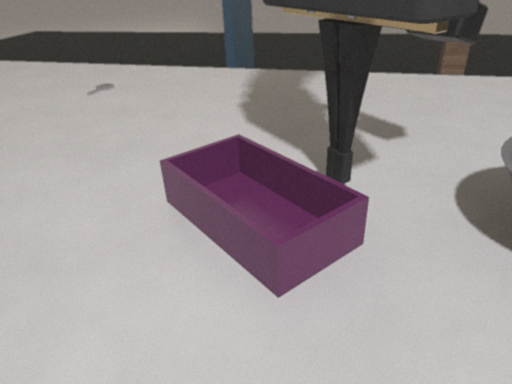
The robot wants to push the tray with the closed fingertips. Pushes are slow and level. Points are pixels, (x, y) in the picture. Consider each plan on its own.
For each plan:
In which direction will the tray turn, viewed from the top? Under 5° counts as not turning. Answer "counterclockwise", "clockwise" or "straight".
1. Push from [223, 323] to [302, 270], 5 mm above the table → counterclockwise
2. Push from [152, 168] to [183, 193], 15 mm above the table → counterclockwise
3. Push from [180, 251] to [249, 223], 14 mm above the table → counterclockwise
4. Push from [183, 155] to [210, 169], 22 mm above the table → straight
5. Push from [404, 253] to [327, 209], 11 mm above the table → counterclockwise
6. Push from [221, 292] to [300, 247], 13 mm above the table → counterclockwise
